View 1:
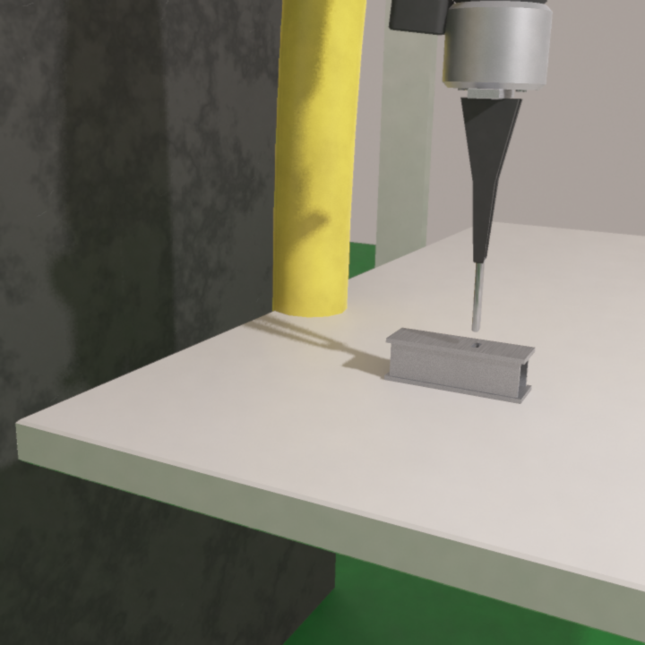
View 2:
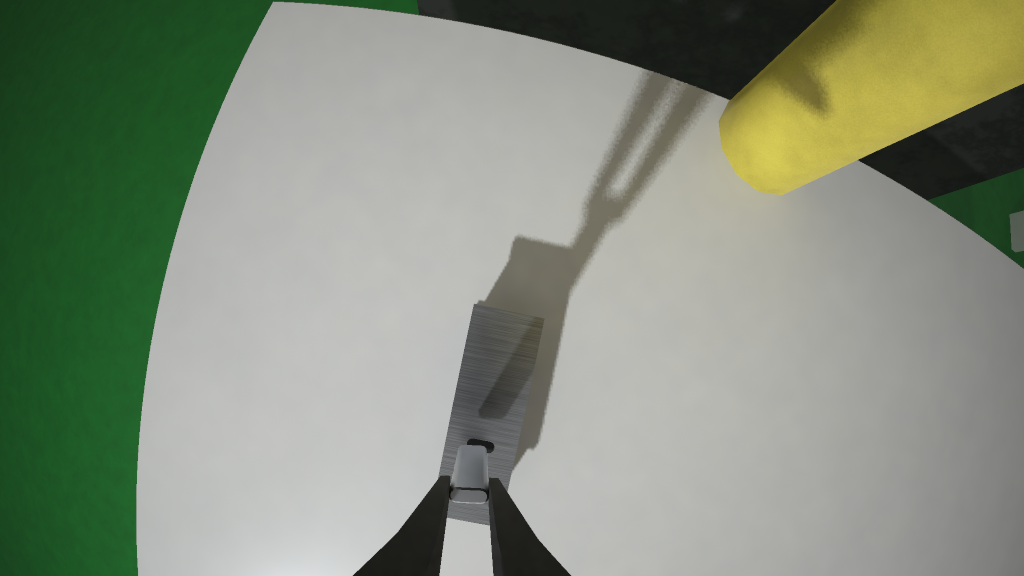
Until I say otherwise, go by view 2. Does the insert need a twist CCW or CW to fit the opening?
It needs a 9° twist CW.
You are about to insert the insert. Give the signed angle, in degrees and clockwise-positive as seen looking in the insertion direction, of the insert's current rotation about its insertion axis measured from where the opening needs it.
-9°
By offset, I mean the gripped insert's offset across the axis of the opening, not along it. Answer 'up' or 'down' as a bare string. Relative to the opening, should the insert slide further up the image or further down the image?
down
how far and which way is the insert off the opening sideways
4 mm left
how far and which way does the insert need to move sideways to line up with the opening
4 mm right
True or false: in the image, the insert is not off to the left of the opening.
False
